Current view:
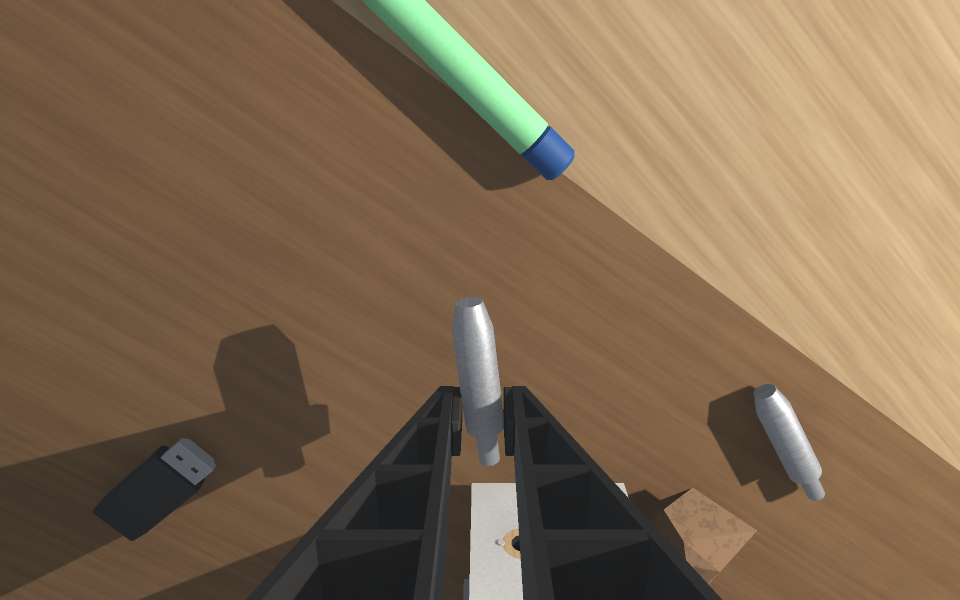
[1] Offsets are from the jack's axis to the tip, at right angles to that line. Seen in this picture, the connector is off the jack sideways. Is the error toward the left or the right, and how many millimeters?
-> Toward the left, 9.3 mm

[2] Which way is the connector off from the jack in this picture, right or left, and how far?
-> Left, 9.3 mm

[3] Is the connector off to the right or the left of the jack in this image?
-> The left

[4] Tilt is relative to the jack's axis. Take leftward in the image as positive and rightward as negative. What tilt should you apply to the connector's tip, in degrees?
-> 6.5°
